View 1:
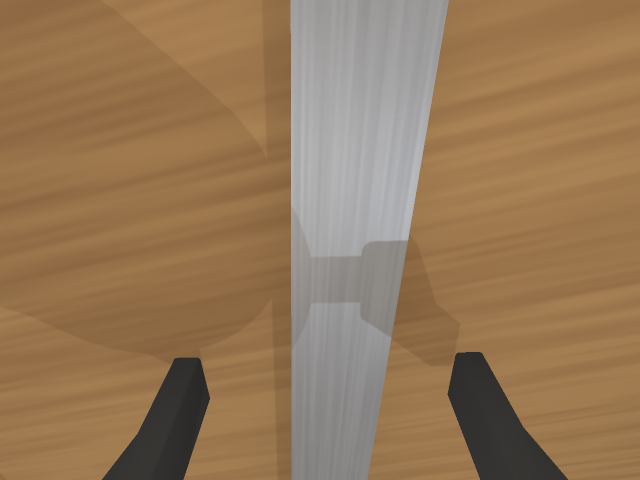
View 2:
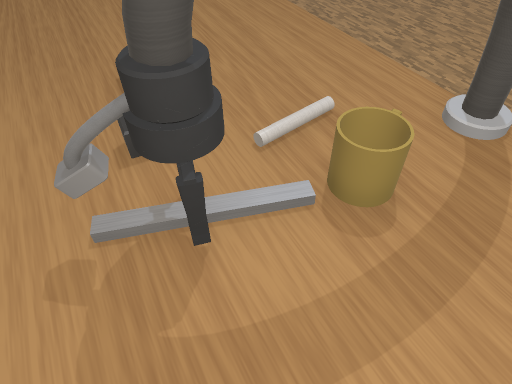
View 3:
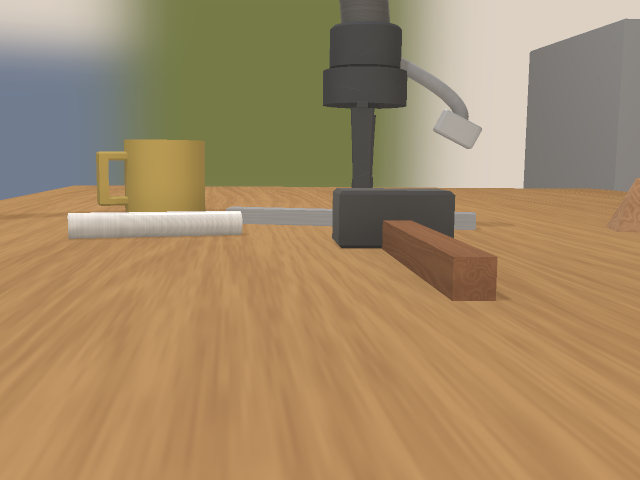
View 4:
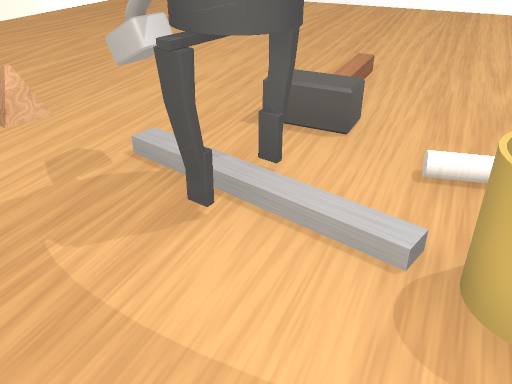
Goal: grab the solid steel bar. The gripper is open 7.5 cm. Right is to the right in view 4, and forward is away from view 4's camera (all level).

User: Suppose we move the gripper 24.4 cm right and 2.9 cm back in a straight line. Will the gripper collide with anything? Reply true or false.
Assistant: true
